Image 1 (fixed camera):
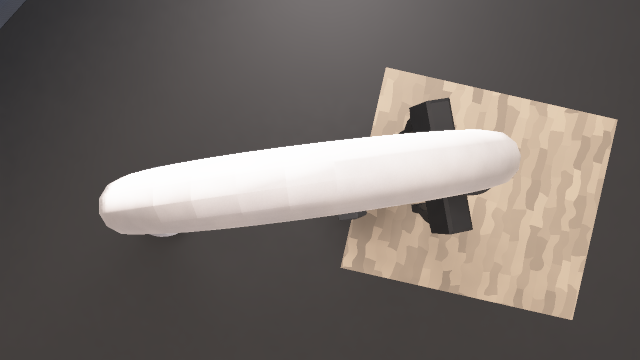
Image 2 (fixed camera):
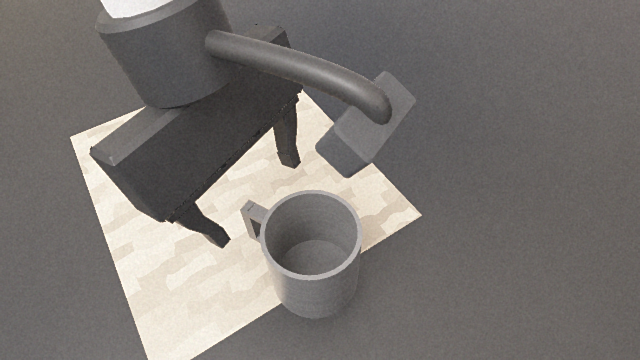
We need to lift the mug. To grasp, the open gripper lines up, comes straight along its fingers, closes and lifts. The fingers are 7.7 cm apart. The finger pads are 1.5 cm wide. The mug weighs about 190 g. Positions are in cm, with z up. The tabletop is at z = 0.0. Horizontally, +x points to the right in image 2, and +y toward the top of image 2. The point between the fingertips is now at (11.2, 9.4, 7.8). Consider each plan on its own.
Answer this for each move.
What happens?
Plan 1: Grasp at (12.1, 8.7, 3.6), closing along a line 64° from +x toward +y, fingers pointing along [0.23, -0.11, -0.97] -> It's held firmly, and lifts cleanly.
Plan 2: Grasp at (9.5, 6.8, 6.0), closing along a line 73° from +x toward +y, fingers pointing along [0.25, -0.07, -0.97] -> It's held firmly, and lifts cleanly.
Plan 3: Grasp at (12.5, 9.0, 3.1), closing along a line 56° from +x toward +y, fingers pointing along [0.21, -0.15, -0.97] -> It's held firmly, and lifts cleanly.
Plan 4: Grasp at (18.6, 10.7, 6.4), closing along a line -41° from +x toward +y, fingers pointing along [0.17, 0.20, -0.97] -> The fingers miss it, and close on air.
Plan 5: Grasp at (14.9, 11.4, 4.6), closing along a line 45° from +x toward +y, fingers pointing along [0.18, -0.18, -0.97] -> A finger hits the mug on the way in.
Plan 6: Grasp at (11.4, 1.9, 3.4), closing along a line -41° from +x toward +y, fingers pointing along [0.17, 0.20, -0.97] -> The fingers miss it, and close on air.
